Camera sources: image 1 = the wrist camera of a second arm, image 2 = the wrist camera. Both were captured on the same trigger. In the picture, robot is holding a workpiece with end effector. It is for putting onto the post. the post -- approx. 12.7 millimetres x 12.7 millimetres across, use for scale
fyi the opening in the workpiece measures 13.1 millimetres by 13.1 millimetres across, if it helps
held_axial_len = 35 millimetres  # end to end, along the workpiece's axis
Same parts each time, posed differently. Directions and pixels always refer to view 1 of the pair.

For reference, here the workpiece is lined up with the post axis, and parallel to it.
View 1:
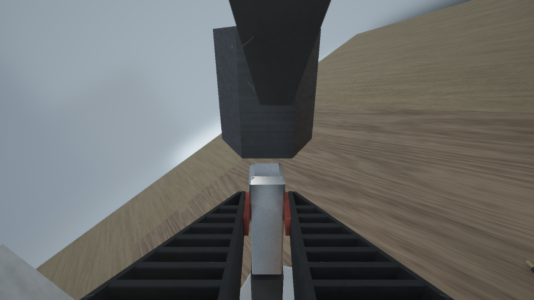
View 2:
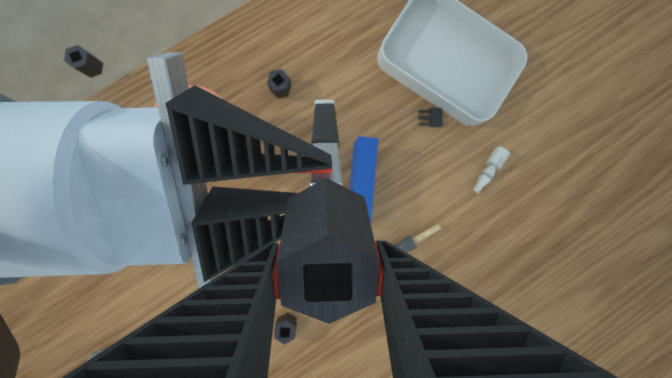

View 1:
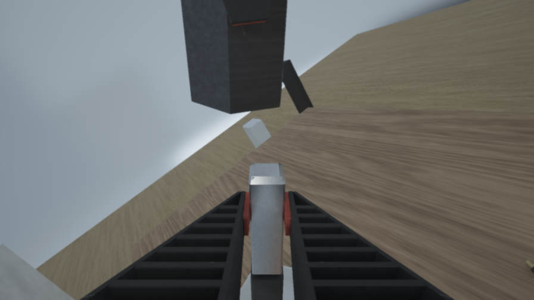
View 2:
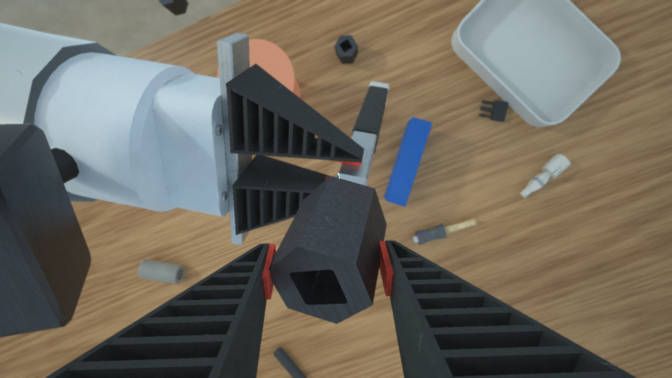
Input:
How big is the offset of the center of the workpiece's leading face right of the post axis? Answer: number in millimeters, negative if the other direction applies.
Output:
-8.6
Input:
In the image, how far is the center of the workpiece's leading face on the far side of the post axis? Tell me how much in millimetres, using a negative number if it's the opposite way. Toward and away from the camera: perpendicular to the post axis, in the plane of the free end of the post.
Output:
1.8
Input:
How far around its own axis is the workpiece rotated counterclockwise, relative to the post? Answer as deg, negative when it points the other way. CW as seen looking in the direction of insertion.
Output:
25
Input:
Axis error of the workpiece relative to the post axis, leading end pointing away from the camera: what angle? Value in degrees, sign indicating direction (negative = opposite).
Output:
2
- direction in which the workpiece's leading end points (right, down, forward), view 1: [-0.04, 0.86, 0.50]

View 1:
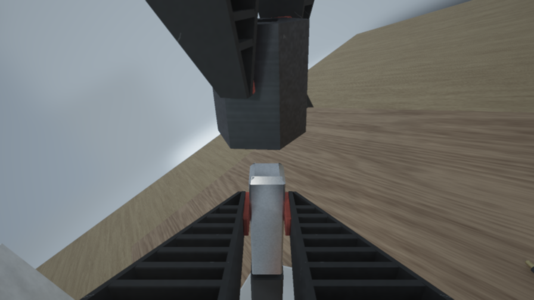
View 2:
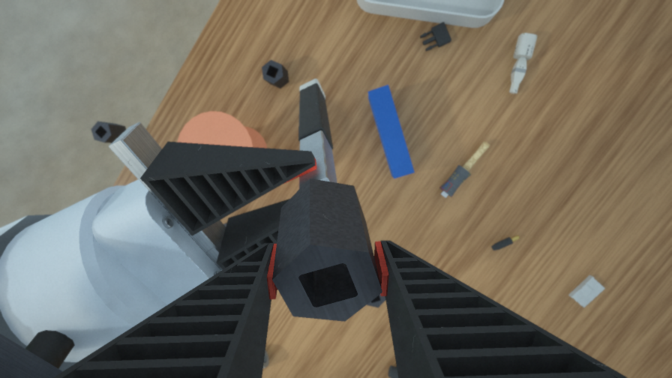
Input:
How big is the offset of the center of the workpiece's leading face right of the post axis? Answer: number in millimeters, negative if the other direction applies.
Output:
-2.0
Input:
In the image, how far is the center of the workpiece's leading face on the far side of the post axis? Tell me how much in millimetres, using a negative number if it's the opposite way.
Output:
2.1
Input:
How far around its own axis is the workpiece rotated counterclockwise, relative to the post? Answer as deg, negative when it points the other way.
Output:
-7
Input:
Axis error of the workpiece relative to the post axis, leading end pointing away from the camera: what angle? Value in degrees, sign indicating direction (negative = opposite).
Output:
0
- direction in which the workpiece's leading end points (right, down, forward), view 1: [0.04, 0.88, 0.47]

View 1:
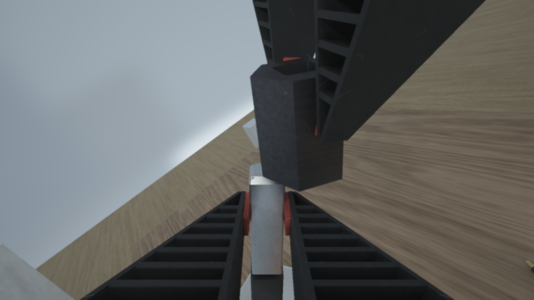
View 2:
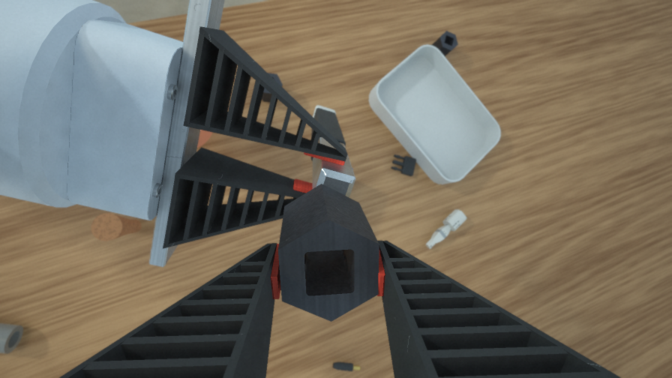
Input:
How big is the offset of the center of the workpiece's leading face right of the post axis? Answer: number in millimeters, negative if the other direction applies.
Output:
12.9
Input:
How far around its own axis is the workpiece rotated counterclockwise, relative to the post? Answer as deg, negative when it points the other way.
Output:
18
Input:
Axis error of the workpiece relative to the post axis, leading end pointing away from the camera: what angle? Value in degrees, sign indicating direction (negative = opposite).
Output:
0
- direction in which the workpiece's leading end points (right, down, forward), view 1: [0.10, 0.88, 0.47]

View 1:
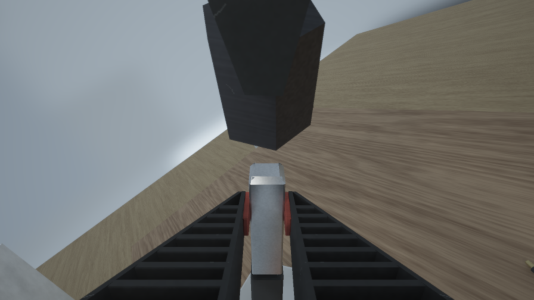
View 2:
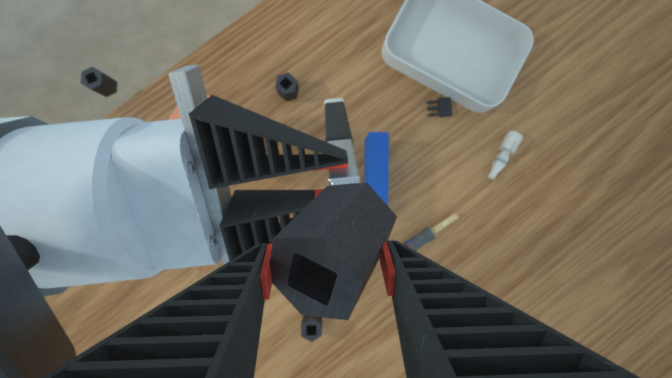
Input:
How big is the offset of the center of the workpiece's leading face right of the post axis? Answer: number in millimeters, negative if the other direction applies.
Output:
-0.4
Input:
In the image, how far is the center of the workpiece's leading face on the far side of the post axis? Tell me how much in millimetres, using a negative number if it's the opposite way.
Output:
2.6
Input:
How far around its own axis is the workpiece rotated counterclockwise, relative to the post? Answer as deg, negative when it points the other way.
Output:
-19
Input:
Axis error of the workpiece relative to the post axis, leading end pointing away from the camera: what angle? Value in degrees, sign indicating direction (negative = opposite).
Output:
25
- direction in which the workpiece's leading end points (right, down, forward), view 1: [0.03, 0.59, 0.80]
